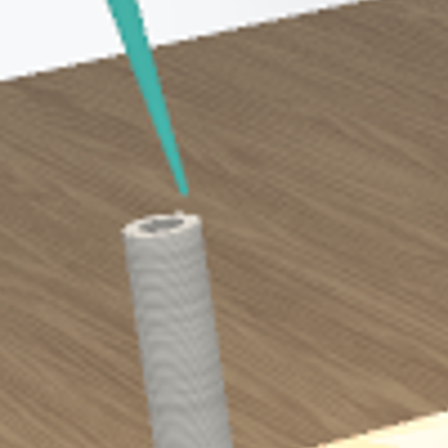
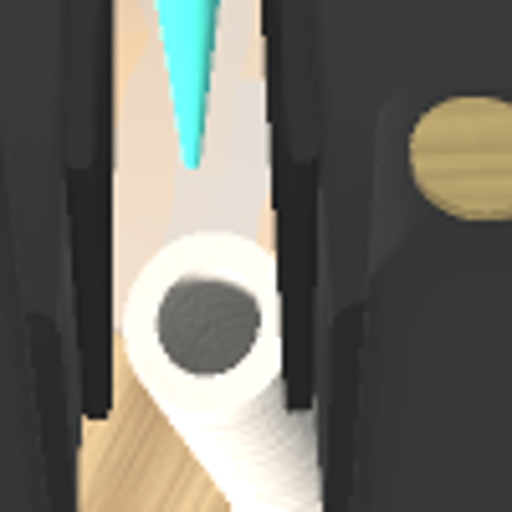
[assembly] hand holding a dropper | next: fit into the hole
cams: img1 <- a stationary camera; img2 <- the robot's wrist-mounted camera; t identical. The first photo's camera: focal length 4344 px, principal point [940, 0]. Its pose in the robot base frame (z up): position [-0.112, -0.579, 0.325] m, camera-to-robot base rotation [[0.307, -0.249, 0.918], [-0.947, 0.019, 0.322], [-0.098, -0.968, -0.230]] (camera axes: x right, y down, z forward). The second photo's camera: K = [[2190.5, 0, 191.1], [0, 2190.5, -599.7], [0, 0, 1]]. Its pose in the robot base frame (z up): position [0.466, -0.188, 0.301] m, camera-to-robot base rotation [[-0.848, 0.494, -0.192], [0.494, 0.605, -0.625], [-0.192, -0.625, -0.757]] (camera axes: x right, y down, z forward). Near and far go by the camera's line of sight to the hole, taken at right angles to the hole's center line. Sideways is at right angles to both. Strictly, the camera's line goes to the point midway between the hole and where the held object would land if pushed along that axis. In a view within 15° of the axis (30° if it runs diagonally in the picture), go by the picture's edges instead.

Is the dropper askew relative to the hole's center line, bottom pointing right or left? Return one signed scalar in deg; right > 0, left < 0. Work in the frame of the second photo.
-9
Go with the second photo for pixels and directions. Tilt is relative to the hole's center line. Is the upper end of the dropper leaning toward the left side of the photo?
No
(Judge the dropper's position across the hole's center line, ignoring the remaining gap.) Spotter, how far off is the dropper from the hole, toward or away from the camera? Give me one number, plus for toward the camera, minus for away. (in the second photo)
-7.7 mm
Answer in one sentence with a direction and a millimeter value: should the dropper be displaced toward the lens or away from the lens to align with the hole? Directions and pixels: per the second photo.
It should be displaced 7.7 mm toward the lens.
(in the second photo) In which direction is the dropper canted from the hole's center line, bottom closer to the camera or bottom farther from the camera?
farther
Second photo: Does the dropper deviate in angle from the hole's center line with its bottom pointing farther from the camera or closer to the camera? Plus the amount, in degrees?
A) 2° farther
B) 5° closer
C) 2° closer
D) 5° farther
D
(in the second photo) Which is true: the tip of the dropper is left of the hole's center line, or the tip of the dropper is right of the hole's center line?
right
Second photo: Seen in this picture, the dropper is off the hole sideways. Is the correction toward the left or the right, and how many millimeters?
Toward the left, 4.4 mm
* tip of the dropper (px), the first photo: [185, 193]
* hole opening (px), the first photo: [161, 225]
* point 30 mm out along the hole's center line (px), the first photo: [134, 40]
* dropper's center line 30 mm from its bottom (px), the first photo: [127, 17]
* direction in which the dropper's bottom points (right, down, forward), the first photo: [0.23, 0.91, 0.34]
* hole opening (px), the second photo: [208, 320]
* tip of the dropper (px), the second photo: [191, 160]
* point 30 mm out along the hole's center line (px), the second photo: [113, 164]
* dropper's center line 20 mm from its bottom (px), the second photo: [188, 42]
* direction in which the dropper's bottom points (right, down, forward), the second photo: [0.01, 0.64, 0.77]
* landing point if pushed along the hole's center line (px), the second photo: [209, 192]
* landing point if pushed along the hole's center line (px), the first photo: [191, 233]
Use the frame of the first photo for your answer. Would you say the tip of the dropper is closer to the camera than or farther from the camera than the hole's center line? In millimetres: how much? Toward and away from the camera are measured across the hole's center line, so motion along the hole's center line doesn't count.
closer, 7.7 mm
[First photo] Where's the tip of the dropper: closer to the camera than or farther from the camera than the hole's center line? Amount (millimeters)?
closer, 7.7 mm
